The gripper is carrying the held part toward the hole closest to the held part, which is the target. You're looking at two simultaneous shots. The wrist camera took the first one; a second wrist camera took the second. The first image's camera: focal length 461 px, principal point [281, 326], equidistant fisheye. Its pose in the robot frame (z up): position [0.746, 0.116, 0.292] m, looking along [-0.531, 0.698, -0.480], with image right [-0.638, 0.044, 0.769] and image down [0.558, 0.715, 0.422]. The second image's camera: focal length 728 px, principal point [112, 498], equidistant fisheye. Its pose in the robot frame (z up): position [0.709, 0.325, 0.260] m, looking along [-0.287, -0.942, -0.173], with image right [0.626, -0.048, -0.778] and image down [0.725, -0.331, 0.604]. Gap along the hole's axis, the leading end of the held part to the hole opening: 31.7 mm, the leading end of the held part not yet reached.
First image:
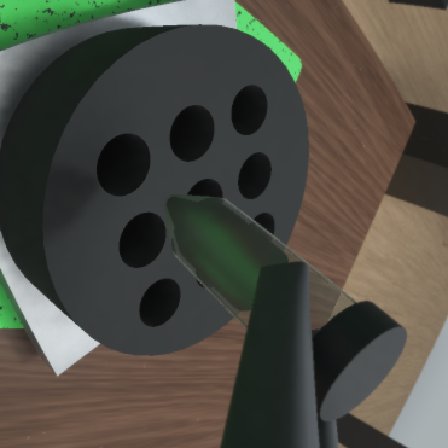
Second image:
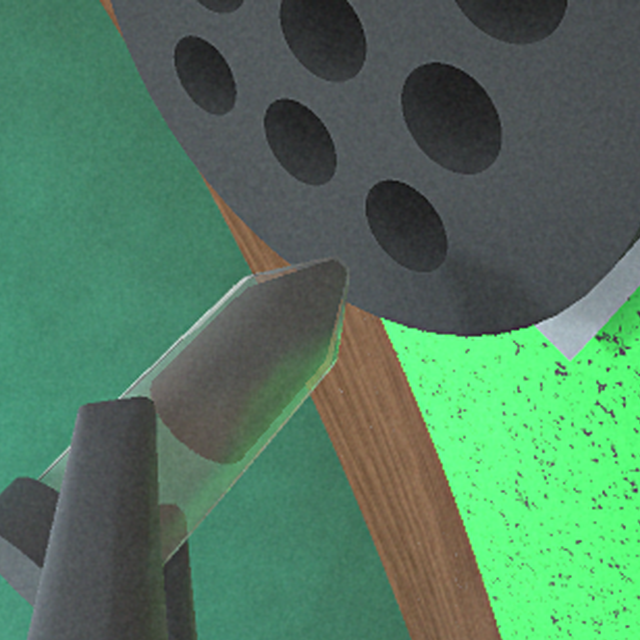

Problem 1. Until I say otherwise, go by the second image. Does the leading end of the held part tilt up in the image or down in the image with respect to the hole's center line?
up
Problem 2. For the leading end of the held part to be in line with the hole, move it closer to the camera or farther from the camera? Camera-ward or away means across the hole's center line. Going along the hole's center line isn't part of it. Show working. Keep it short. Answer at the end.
The second image: leading end at [337, 268], hole at [405, 227]
The first image: leading end at [171, 202], hole at [124, 165]
Let g be the gap along the axis, d the offset away from the second image's camera, and s the offset downward in the second image
s ≈ -1.4 mm
In the second image it looks 18.4 mm out along the axis: 0.75 g + 0.66 d = 18.4
In the first image it looks 7.4 mm across the axis (down is positive): -0.95 d + 0.31 s = 7.4
Solving: g = 31.8 mm, d = -8.2 mm
=> farther
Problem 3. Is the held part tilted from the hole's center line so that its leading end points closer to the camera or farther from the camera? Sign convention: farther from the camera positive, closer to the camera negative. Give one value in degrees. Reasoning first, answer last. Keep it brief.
If it were straight, the held part would be seen about 55° from end-on
It's seen about 45° from end-on
Its back end leans 55 - 45 = 10° closer to the camera, so its leading end points farther from the camera
=> 10
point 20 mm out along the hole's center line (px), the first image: [152, 174]
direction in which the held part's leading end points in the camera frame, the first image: [-0.64, -0.60, 0.49]
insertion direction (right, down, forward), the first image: [-0.77, -0.42, 0.48]
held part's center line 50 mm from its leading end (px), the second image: [209, 406]
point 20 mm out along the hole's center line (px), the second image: [356, 262]
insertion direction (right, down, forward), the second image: [0.78, -0.60, 0.17]
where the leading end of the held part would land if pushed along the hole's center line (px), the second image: [418, 210]
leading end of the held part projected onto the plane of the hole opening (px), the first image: [125, 183]
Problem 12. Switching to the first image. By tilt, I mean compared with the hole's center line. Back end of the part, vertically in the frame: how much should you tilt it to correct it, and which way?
12°, up
